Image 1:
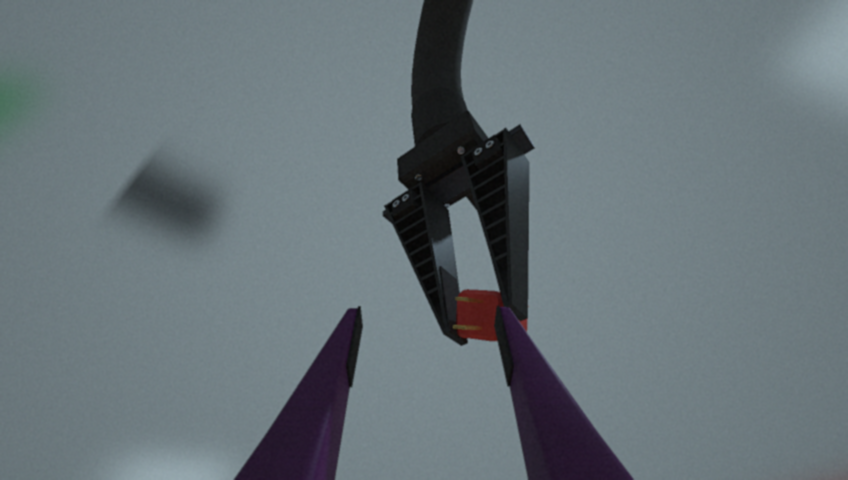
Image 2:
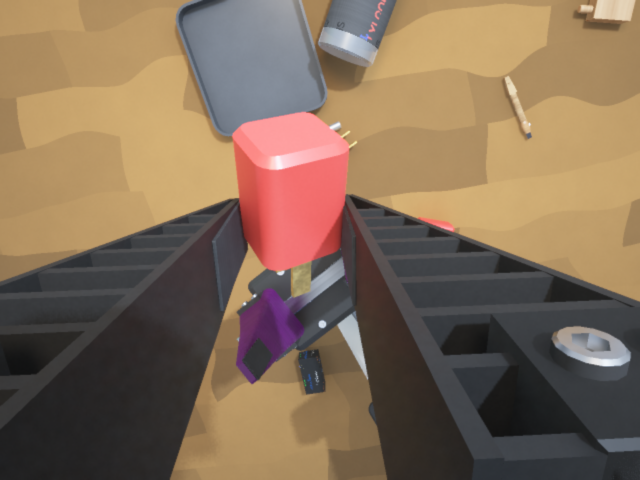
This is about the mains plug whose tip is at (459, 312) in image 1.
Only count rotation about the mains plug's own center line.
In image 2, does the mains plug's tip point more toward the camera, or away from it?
Away
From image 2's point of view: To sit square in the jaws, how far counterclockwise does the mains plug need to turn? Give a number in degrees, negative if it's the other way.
-27
